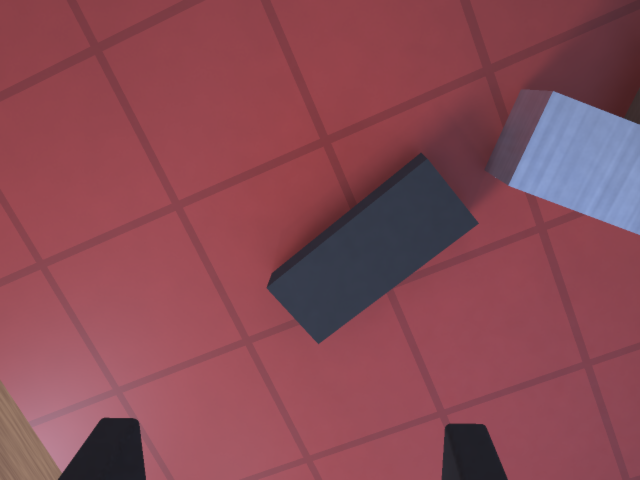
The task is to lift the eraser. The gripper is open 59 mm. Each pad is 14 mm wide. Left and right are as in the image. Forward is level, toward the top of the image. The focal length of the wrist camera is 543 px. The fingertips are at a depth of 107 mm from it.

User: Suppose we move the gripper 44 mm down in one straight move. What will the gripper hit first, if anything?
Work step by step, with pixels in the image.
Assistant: Path of the gripper's tip: (291, 457) to (305, 350)
Height above the table: 74 mm to 30 mm
Nothing is in the way.
Answer: Nothing

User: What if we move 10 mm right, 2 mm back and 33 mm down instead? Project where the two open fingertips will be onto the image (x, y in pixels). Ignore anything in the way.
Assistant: (227, 379) and (458, 382)

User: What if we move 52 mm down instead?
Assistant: (206, 336) and (410, 338)

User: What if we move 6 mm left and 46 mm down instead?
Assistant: (180, 345) and (391, 348)
